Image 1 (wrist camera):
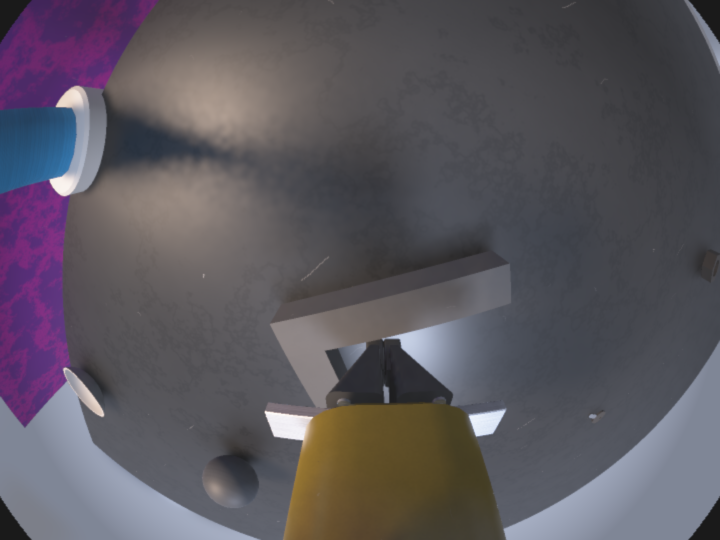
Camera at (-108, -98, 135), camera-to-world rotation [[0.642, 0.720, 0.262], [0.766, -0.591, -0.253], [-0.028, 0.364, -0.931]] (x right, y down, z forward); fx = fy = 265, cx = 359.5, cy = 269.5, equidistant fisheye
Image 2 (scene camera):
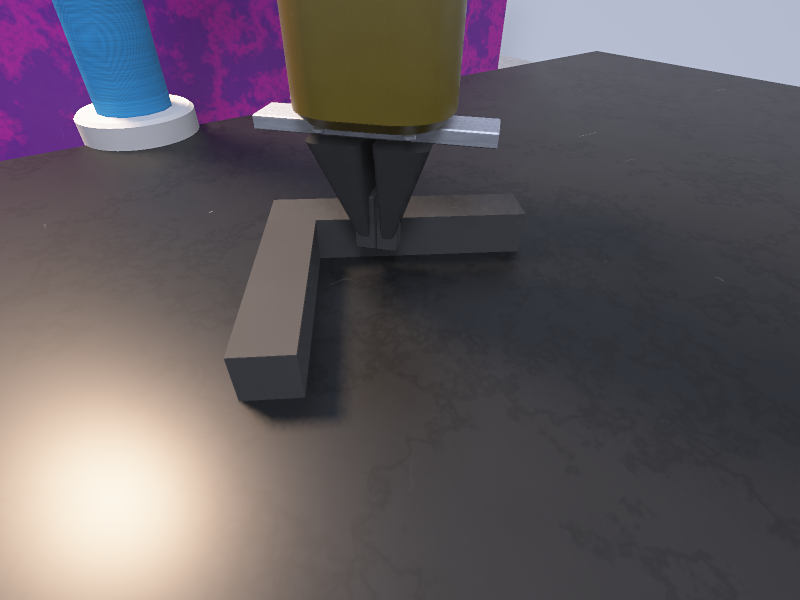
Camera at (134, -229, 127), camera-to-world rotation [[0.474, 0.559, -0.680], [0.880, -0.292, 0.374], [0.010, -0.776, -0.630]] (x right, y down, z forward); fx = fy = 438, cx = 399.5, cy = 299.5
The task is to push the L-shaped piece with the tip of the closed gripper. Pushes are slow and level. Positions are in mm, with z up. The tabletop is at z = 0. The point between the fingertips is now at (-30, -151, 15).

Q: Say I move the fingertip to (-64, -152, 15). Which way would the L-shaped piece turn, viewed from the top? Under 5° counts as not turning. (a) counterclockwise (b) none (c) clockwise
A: a
